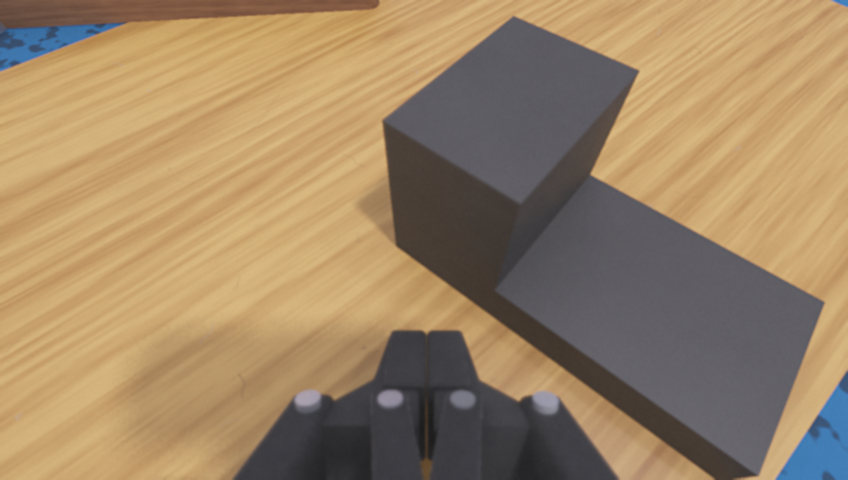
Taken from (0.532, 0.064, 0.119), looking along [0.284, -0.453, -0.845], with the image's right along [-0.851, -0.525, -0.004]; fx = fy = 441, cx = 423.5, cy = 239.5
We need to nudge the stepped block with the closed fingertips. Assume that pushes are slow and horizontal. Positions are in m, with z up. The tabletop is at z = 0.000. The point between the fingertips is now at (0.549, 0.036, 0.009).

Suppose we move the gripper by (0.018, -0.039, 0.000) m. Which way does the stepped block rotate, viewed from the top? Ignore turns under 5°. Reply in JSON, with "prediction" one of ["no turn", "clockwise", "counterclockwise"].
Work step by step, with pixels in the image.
The push goes from (426, 363) to (442, 222).
In the image, it goes mostly up.
The center of mass is at (551, 219). Projected to the push's height, it's at (542, 240).
The push's line passes left of the center of mass.
Pushing up, left of the center of mass, turns it clockwise.
Answer: {"prediction": "clockwise"}

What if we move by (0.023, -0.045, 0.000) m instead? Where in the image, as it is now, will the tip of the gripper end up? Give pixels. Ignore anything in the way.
(438, 204)
